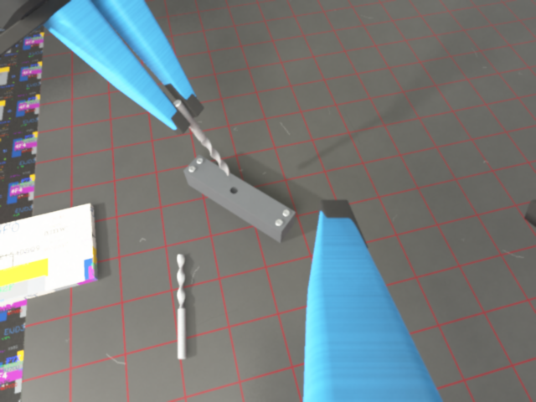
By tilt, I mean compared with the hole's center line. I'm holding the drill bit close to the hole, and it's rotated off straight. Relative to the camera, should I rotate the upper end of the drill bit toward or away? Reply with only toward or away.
toward
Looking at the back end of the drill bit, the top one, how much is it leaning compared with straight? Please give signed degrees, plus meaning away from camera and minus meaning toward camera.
+7.7°
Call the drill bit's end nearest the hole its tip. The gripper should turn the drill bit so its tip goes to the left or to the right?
So the tip goes to the left.
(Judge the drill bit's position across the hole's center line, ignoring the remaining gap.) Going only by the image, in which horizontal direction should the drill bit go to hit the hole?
Rightward
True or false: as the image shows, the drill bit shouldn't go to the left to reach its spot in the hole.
True
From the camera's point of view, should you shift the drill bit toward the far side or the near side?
The near side
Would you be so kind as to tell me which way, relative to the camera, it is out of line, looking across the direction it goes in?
Away from the camera
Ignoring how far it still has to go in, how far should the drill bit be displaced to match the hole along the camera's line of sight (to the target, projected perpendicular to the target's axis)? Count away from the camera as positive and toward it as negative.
-8.0 mm
